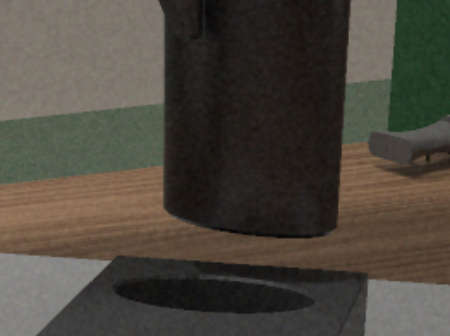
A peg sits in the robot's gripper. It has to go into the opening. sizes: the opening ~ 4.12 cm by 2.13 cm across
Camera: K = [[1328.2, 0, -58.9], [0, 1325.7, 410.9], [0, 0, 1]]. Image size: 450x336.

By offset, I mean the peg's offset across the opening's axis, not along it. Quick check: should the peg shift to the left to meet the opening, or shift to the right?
It should shift to the left.

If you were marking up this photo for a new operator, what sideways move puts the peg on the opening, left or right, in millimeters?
Left, 6.7 mm

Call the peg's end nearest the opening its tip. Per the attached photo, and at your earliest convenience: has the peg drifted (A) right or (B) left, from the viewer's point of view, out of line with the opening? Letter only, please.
A

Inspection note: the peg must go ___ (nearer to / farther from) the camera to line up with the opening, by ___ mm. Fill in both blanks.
Nearer to, 18.4 mm

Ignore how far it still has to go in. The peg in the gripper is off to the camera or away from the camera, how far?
Away from the camera, 18.4 mm.
